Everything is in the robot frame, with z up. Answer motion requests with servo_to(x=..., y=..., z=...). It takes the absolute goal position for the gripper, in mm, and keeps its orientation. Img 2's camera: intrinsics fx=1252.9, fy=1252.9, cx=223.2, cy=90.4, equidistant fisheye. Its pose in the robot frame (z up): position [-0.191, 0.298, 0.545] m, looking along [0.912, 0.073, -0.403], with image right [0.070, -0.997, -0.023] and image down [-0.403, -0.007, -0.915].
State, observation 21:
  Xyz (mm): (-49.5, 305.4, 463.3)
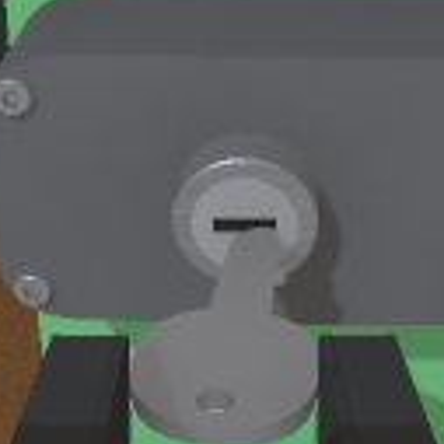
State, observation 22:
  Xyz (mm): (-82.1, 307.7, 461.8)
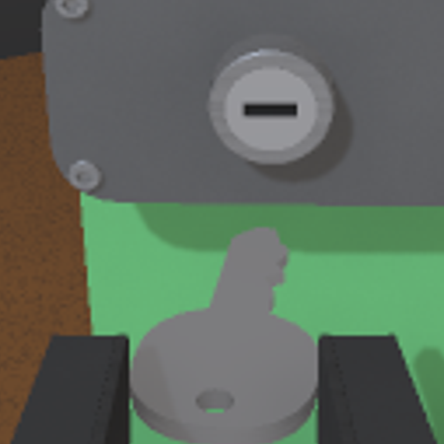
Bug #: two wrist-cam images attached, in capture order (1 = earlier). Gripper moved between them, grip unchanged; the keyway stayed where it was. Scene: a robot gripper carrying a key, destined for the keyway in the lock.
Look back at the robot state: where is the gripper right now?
(-82.1, 307.7, 461.8)
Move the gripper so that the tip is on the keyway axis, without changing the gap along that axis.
servo_to(x=-82.1, y=308.3, z=464.4)
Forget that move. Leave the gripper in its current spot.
servo_to(x=-82.1, y=307.7, z=461.8)
